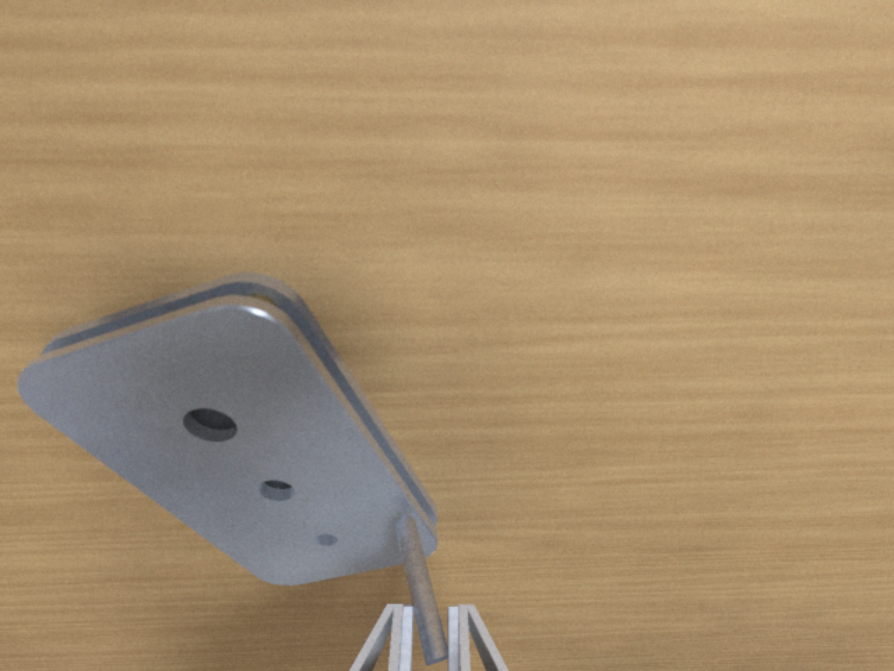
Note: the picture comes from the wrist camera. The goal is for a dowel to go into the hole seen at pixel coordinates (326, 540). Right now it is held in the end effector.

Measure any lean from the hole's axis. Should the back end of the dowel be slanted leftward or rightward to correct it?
It should be slanted leftward.
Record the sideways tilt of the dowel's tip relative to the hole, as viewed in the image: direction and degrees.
Left, 15°
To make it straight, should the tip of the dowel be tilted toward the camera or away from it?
The tip should be tilted 5° away from the camera.
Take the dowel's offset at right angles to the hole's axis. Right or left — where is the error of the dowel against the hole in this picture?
Right
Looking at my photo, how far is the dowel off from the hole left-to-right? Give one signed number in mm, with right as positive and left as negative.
+16 mm
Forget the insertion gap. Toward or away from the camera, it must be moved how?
Away from the camera
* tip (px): (403, 516)
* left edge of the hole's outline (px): (314, 539)
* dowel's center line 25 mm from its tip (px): (434, 647)
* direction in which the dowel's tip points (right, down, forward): [-0.29, -0.70, 0.65]
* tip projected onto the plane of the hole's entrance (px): (403, 511)
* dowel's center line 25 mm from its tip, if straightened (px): (399, 649)
